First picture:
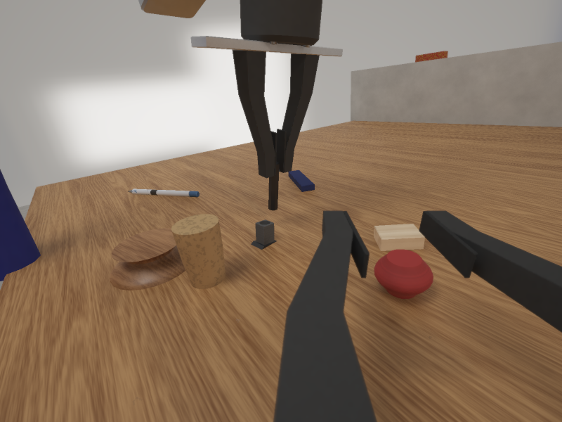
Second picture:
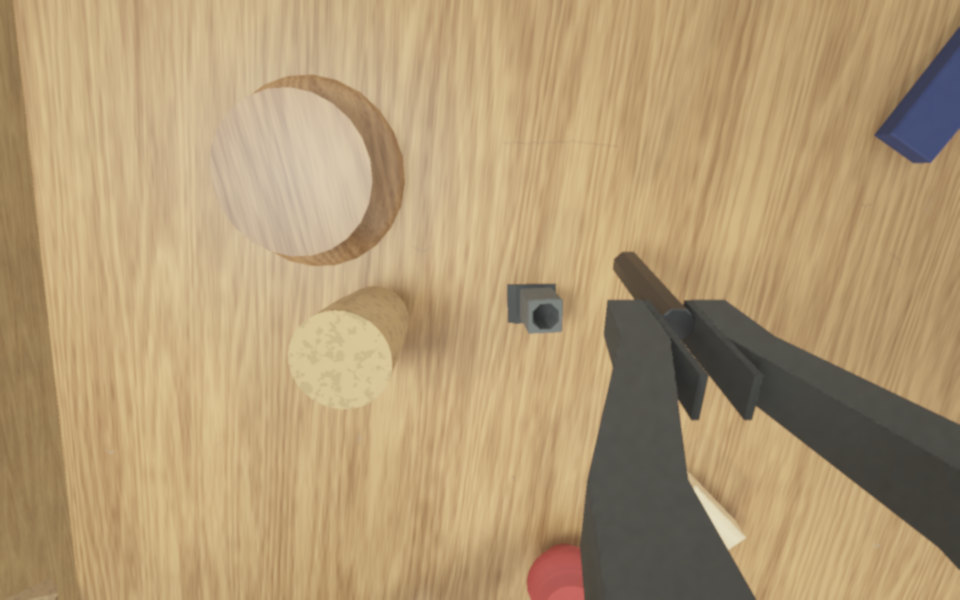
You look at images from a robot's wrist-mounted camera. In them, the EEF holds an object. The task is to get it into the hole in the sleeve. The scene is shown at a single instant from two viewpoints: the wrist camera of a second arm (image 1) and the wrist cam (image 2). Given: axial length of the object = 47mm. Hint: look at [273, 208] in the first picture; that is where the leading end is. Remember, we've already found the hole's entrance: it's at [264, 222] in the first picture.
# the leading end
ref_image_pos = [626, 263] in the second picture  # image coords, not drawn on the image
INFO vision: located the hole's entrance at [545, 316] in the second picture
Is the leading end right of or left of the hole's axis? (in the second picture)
Right

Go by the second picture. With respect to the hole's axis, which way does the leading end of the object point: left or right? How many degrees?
4° right

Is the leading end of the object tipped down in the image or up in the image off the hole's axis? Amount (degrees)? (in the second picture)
9° up

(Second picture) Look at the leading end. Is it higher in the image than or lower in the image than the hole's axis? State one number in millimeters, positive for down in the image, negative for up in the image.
-19

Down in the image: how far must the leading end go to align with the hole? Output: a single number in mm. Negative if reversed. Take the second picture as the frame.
19
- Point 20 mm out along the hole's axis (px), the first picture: [263, 201]
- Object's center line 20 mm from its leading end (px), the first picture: [273, 190]
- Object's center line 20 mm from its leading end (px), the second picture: [644, 285]
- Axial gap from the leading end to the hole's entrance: 3 mm
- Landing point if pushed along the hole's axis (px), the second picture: [623, 262]
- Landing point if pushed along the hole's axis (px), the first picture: [273, 211]

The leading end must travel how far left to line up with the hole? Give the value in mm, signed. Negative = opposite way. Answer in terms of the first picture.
8

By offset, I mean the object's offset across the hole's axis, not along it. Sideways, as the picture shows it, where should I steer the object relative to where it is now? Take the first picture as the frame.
Further left

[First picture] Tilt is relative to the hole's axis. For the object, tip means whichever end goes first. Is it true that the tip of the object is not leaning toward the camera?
Yes

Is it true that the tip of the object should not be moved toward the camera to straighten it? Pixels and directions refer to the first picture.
No
